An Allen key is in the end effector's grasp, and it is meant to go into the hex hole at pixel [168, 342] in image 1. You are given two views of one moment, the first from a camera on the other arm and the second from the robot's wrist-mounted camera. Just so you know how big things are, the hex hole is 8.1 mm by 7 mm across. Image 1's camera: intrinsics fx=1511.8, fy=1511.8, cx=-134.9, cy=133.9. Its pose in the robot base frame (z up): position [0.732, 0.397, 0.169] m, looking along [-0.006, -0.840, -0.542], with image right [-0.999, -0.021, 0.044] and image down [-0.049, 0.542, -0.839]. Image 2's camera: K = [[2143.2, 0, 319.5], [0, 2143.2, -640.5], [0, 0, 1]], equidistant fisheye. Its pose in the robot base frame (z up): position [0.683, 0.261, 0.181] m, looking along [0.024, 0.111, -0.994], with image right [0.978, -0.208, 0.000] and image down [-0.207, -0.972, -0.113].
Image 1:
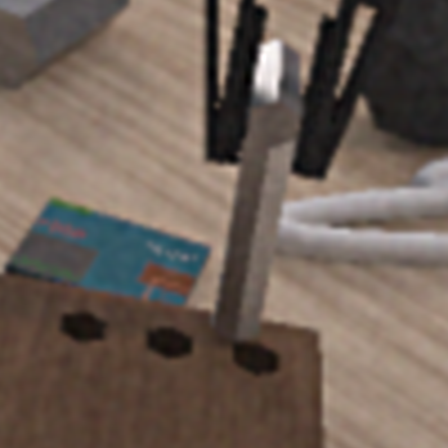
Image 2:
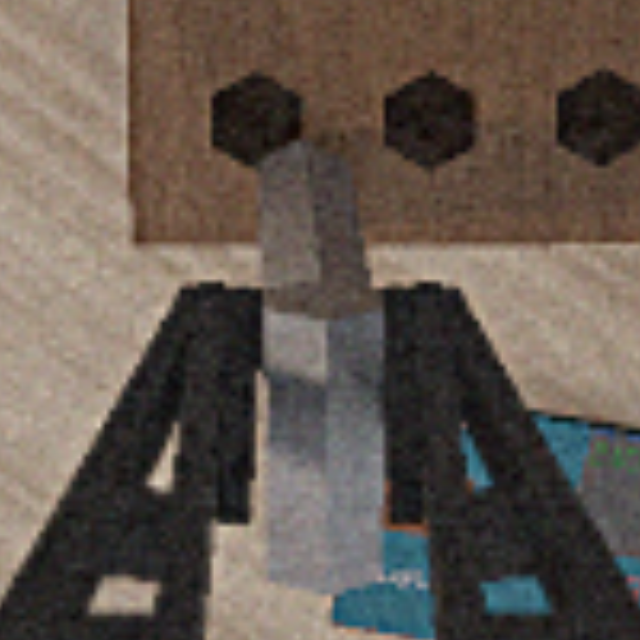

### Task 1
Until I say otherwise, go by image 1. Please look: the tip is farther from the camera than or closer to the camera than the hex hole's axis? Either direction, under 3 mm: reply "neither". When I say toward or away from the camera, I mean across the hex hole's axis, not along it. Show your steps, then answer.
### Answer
Image 1: tip at [235, 328], hex hole at [168, 342]
Image 2: tip at [303, 185], hex hole at [430, 121]
Let g be the gap along the axis, d the offset away from image 1's camera, and s the offset to the right in image 1
s ≈ 9.2 mm
In image 1 it looks 4.3 mm out along the axis: 0.78 g + 0.63 d - 0.02 s = 4.3
In image 2 it looks 2.8 mm out along the axis: 0.24 g + 0.93 d - 0.28 s = 2.8
Solving: g = 1.4 mm, d = 5.4 mm
Answer: farther
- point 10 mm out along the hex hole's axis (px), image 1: [179, 290]
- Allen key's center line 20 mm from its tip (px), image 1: [254, 221]
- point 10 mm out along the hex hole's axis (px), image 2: [437, 154]
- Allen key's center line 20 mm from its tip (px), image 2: [311, 264]
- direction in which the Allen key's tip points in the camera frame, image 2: [-0.04, 0.11, 0.99]
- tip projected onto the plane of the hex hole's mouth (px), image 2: [303, 180]
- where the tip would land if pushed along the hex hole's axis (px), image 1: [233, 334]
